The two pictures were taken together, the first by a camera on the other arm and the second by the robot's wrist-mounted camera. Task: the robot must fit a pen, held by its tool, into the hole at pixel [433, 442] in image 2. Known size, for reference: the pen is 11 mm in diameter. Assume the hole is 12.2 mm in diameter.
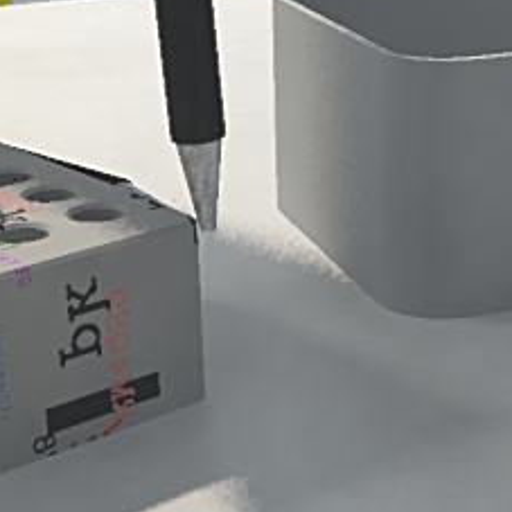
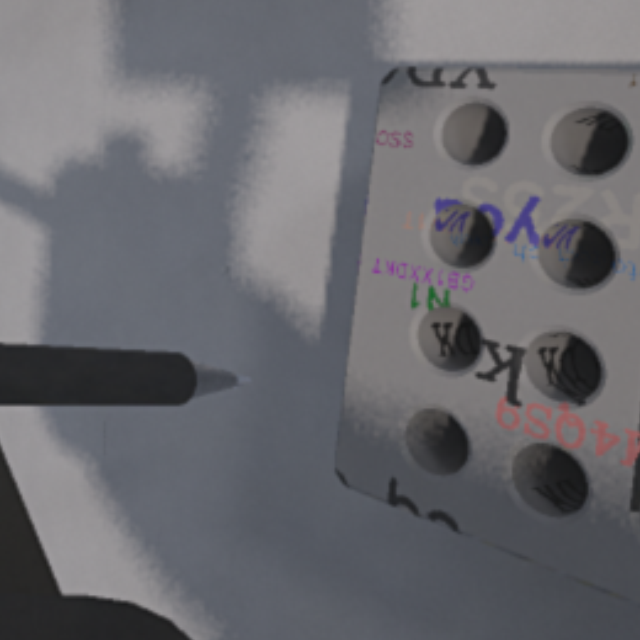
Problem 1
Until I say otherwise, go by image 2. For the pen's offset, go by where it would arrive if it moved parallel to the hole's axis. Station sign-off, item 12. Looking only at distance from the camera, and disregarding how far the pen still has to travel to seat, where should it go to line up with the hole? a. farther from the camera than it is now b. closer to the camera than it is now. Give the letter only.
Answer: b
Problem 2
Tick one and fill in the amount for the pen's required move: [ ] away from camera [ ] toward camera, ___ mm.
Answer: Toward camera, 39 mm
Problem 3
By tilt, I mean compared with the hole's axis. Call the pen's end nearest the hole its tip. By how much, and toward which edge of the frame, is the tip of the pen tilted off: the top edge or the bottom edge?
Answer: 3° toward the bottom edge
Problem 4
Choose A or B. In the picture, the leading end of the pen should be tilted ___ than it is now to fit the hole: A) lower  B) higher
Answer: B
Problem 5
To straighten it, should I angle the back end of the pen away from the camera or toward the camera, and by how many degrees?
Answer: Away from the camera, 2 degrees
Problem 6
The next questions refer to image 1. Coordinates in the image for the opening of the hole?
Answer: (97, 212)
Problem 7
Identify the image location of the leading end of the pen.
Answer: (211, 258)
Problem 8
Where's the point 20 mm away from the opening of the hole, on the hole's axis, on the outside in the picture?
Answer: (90, 124)
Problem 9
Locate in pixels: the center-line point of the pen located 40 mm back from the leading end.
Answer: (190, 62)
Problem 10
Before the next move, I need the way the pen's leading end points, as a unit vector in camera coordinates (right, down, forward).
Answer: [0.10, 0.88, 0.46]
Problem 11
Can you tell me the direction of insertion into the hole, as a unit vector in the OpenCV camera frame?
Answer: [0.04, 0.90, 0.43]
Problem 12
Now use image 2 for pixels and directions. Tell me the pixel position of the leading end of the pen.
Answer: (249, 380)
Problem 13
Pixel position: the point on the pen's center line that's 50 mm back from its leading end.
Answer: (94, 376)
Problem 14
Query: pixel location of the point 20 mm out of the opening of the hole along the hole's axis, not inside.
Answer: (376, 451)
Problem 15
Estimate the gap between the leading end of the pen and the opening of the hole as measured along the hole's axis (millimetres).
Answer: 0 mm
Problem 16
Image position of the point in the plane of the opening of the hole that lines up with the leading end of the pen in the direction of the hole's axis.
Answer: (249, 380)
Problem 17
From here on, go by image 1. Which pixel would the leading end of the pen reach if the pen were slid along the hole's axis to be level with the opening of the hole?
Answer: (211, 259)
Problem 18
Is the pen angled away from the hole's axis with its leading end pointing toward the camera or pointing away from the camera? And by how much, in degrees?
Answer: Away, 2 degrees
